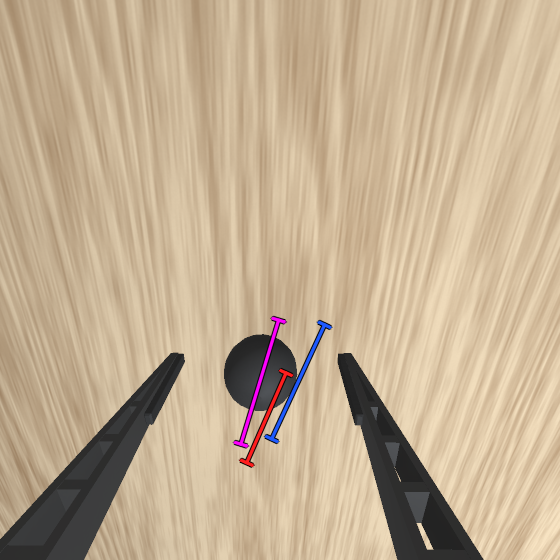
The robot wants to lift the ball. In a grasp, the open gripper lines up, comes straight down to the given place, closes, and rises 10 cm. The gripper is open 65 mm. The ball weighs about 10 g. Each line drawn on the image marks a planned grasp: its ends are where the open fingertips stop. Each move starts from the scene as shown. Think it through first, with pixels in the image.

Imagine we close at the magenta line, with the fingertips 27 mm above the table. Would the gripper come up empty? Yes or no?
Open fingertips: (240, 444) and (278, 320)
Way in: clear.
The fingers overlap it by 5 mm from their tips.
They meet a corner or a slope.
That's too steep for friction to hold.
Answer: Yes

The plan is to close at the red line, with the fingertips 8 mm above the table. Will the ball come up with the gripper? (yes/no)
Open fingertips: (246, 462) and (286, 372)
Way in: a finger hits the ball at (283, 398).
Answer: no
